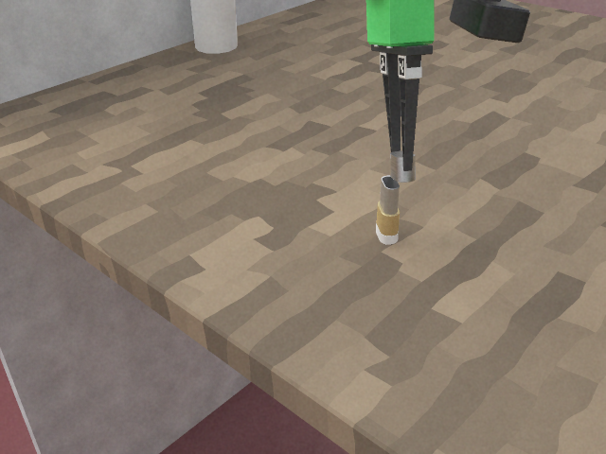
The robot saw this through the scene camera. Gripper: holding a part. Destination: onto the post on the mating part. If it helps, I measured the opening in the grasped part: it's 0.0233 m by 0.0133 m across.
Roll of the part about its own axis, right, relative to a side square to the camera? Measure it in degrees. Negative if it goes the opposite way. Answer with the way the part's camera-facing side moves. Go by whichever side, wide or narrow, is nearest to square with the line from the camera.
17.7

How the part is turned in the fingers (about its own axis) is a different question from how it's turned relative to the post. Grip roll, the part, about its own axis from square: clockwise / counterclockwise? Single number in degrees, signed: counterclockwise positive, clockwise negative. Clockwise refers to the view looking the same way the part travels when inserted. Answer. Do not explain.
0.0

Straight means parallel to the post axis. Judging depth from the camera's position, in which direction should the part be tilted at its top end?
Toward the camera's position

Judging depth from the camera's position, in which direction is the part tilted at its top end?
Away from the camera's position

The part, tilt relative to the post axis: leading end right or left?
right

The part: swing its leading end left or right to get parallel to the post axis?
left

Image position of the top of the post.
[390, 182]

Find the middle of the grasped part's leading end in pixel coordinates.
[403, 178]

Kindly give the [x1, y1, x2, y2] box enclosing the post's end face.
[381, 175, 399, 189]

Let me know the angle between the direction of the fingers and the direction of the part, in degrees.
0.0

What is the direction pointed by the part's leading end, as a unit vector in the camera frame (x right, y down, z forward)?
[0.07, 0.95, 0.30]

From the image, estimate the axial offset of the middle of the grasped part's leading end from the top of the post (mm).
3.8

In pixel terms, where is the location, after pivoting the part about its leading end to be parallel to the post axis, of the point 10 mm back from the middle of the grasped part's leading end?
[403, 167]

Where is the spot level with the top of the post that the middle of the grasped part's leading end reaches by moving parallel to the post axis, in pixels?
[402, 182]
